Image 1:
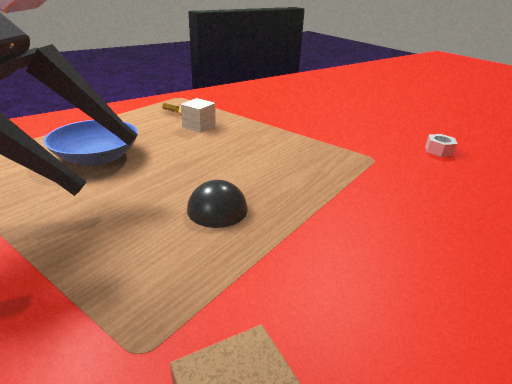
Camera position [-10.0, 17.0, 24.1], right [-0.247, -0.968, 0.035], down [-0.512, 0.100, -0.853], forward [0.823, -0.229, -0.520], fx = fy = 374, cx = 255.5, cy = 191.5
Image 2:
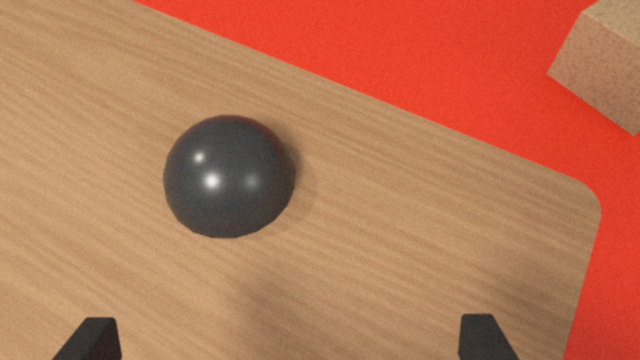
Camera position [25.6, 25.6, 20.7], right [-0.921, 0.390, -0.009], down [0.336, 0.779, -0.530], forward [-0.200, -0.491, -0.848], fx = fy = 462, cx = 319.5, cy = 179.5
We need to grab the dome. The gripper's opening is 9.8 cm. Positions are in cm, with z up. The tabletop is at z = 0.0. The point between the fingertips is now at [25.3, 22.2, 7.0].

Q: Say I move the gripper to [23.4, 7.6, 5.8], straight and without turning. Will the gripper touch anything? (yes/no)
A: no

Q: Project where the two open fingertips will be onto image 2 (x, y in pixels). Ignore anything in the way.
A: [115, 37] and [321, 34]
